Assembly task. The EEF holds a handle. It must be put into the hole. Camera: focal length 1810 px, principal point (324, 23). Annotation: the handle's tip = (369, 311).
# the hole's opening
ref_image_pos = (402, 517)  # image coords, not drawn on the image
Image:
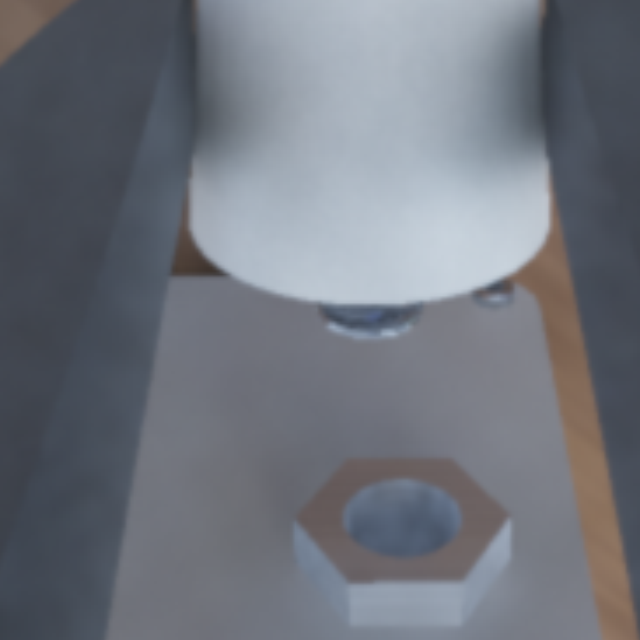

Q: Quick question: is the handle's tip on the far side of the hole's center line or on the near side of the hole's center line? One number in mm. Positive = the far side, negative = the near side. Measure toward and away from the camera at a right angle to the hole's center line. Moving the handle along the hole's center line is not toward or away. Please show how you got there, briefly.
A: Leading end at (369, 311), hole at (402, 517)
Gap along the axis ≈ 25.3 mm
Pushed straight in, it lands at (371, 531)
Its miss has a component of 14.4 px to the near side
Scale that way ≈ 6.81 px/mm
Offset = 14.4 / 6.81 = 2.1 mm
=> -2.1
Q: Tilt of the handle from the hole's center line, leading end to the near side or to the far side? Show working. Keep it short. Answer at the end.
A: If it were straight, the handle would be seen about 57° from end-on
It's seen about 59° from end-on
Its back end leans 59 - 57 = 2° to the far side, so its leading end points to the near side
=> Near side
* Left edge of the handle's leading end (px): (317, 311)
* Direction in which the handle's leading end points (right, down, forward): [0.01, 0.93, 0.37]
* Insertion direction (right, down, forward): [0.02, 0.91, 0.41]
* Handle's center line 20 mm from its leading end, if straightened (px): (368, 117)
